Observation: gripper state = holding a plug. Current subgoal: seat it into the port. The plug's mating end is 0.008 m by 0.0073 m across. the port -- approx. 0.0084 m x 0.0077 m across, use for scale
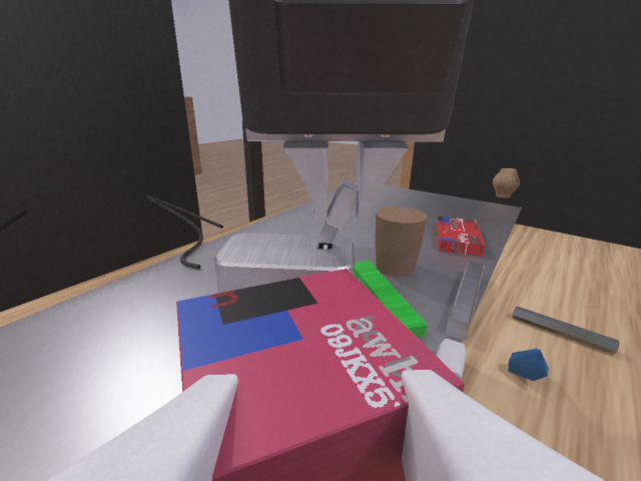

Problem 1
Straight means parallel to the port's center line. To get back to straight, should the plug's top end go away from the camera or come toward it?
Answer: Away
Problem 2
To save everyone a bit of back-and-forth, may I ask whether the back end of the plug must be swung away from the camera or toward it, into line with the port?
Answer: Away
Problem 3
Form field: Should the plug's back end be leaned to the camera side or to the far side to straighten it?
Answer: The back end should be leaned 5° to the far side.
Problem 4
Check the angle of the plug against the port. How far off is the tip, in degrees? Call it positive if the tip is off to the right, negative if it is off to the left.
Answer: -21°
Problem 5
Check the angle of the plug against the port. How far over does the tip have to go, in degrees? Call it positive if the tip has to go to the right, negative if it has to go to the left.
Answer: +21°
